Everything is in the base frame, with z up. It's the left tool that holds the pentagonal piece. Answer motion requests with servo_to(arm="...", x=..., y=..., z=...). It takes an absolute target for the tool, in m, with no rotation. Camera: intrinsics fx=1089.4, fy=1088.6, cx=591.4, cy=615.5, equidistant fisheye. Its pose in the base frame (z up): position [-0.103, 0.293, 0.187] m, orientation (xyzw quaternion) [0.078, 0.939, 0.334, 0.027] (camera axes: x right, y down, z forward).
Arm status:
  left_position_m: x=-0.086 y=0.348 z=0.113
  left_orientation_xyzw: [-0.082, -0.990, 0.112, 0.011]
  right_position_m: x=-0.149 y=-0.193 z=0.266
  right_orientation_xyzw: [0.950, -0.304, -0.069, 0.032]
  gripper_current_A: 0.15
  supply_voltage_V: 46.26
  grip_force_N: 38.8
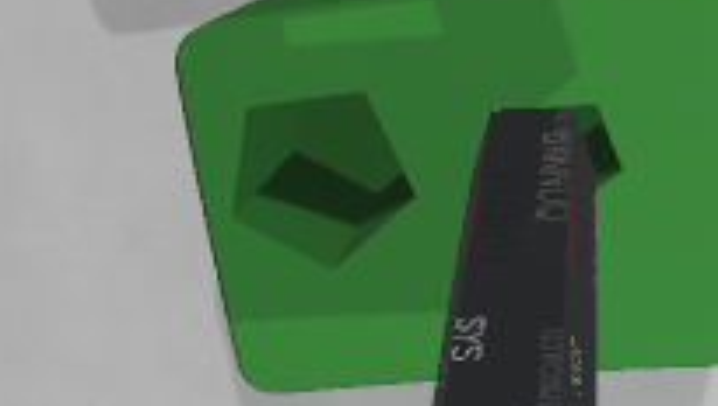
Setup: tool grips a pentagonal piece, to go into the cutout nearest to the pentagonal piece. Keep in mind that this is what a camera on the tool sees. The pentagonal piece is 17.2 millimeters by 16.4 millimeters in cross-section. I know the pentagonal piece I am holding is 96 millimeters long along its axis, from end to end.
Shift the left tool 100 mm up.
servo_to(arm="left", x=-0.086, y=0.348, z=0.213)

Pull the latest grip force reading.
38.8 N

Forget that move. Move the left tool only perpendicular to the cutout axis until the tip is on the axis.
servo_to(arm="left", x=-0.089, y=0.352, z=0.113)
